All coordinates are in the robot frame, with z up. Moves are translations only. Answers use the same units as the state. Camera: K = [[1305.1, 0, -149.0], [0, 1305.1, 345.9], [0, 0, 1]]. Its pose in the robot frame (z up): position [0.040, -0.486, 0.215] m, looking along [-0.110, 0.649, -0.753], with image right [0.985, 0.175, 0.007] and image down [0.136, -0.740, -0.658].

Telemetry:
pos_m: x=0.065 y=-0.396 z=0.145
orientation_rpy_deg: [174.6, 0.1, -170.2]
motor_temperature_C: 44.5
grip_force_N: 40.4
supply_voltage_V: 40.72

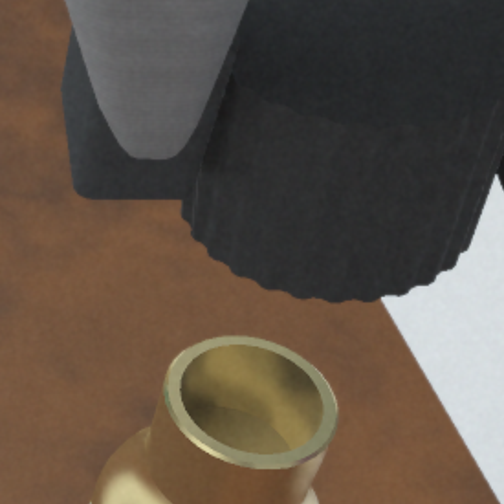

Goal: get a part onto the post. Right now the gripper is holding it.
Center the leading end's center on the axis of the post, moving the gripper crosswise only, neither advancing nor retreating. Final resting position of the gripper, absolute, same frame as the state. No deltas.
x=0.065 y=-0.396 z=0.145
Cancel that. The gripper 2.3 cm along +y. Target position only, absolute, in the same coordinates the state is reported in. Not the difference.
x=0.065 y=-0.373 z=0.145
